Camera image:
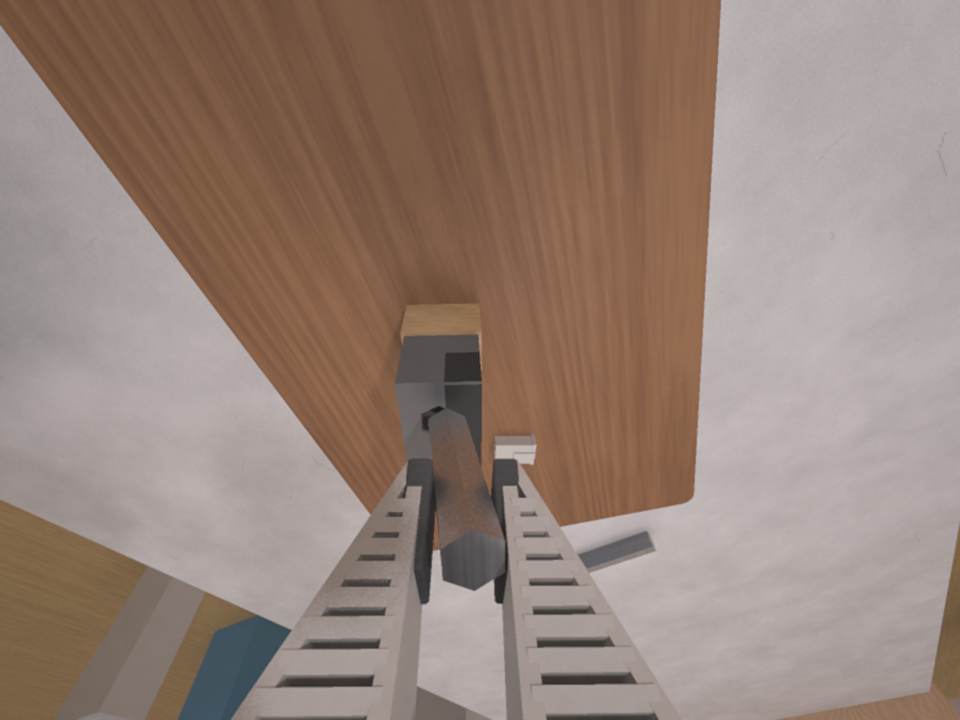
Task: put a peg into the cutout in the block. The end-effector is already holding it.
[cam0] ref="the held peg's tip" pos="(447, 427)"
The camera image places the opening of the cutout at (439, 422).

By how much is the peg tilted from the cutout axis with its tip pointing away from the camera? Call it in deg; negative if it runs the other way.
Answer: 22

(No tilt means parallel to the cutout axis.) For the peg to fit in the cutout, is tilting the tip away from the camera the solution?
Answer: No

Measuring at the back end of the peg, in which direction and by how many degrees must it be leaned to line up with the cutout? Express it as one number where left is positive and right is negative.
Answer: +5°

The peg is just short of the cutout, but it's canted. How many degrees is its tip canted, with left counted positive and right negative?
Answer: +5°

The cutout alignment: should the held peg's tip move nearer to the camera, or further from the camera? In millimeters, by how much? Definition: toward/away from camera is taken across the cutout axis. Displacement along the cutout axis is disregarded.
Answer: further, 9.9 mm

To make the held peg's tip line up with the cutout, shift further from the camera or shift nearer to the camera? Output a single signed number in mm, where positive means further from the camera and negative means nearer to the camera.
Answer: 9.9
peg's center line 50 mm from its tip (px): (465, 517)
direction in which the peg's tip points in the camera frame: [-0.15, -0.25, 0.96]
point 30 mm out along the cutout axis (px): (436, 488)

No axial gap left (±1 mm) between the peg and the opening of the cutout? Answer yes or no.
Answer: no
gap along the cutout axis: 12.5 mm
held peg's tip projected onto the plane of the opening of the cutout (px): (447, 402)
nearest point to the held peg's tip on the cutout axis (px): (438, 447)
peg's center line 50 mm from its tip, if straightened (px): (442, 575)
